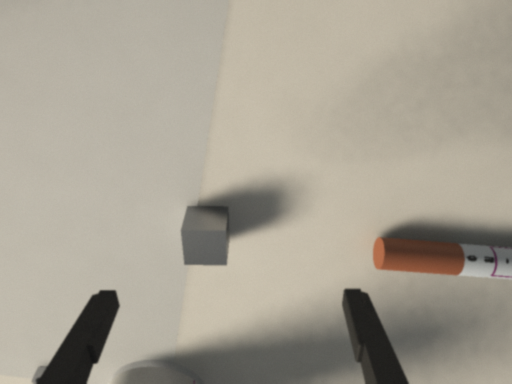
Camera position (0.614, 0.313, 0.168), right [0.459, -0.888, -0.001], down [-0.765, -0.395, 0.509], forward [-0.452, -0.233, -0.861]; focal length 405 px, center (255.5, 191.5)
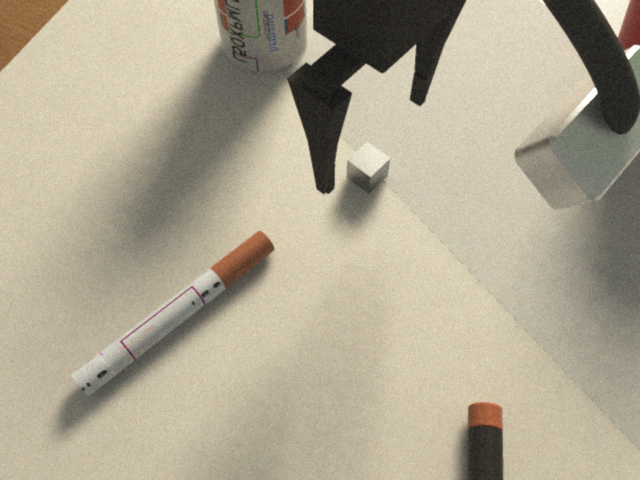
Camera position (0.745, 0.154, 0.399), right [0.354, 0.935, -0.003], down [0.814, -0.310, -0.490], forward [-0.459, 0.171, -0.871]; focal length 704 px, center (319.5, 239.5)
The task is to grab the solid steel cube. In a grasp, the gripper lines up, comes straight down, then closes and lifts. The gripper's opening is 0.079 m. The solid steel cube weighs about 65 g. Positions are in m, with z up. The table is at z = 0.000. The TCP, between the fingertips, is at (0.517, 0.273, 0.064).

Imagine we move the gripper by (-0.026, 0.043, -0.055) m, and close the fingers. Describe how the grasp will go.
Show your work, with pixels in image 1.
Open fingertips: (49, 218) and (215, 217)
Their height above the table: 0.008 m
Way in: a finger hits the solid steel cube at (215, 239).
Answer: A finger hits the solid steel cube on the way in.
